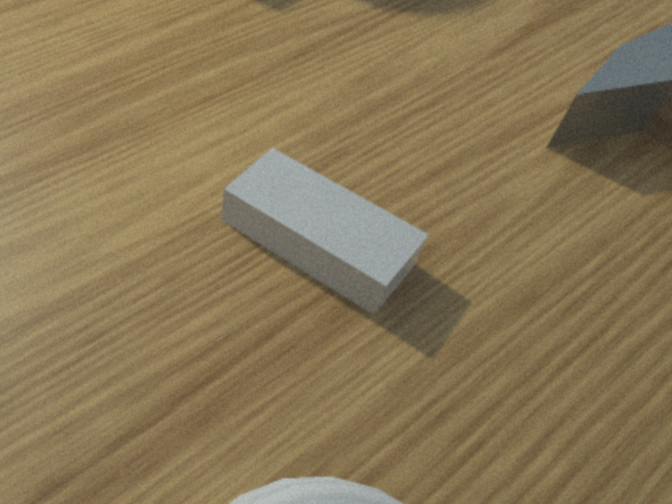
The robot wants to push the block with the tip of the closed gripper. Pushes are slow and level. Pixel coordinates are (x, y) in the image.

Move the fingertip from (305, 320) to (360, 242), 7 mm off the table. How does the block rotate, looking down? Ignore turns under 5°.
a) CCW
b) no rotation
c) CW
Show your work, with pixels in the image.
In the image, it goes mostly up.
The center of mass is at (320, 226).
The push's line passes right of the center of mass.
Pushing up, right of the center of mass, turns it counterclockwise.
Answer: a
